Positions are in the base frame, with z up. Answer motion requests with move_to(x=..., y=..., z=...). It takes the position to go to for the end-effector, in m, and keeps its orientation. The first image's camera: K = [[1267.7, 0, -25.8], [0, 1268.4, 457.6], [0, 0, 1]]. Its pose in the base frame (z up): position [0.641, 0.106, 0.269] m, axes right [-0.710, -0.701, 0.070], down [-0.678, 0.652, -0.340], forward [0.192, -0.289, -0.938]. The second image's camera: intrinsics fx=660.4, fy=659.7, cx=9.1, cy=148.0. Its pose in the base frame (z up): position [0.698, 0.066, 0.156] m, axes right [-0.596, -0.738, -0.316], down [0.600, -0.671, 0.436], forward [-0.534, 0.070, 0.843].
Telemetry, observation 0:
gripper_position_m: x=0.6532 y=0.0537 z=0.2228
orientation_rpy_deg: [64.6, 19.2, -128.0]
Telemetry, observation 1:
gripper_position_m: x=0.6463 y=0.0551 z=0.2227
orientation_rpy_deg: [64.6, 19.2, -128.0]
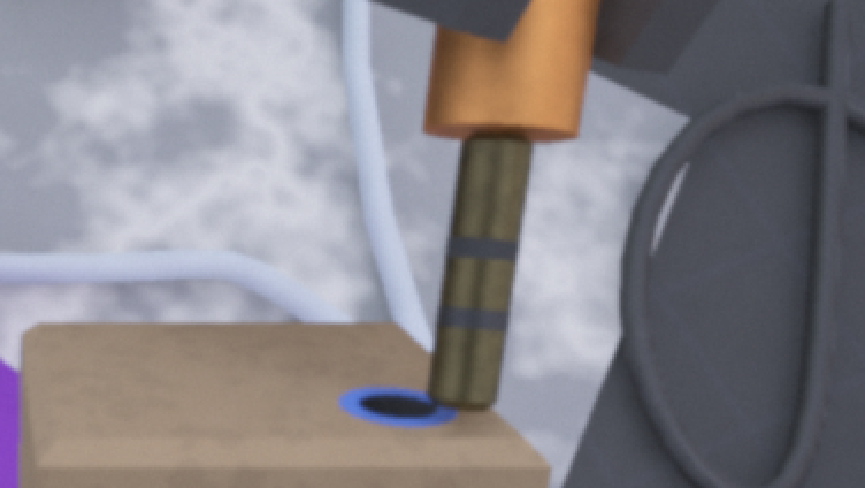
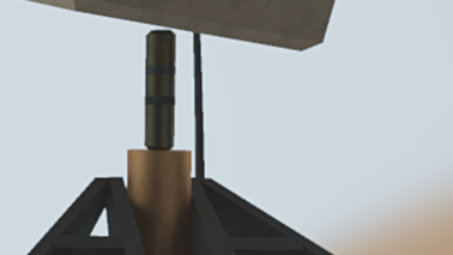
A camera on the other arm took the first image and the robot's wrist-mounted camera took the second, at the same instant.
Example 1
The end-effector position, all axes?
x=0.6463 y=0.0551 z=0.2227
